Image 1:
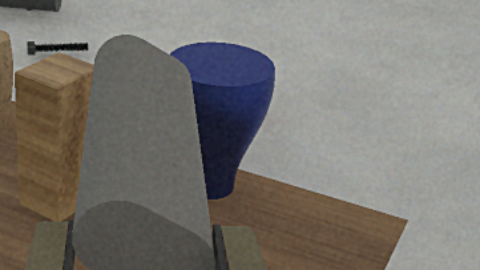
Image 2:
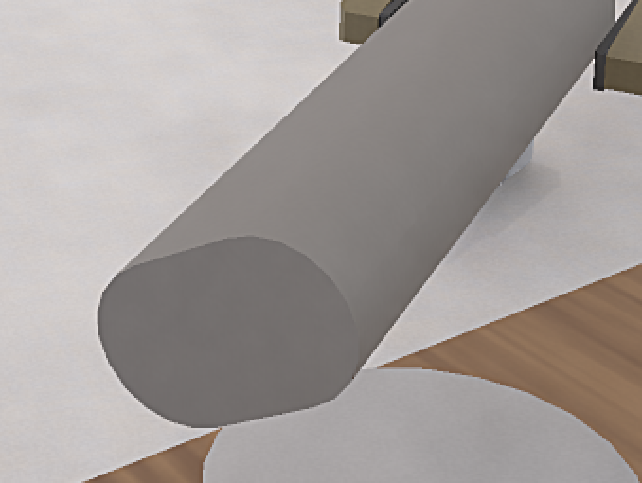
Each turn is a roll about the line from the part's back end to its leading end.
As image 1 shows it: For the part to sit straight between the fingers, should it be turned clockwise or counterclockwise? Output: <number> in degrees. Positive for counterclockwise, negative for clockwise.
29

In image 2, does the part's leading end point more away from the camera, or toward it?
toward

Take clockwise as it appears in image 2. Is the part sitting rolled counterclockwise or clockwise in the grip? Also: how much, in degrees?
counterclockwise, 29°

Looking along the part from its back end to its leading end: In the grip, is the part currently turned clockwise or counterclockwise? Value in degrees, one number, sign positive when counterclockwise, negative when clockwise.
-29

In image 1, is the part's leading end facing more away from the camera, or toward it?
away
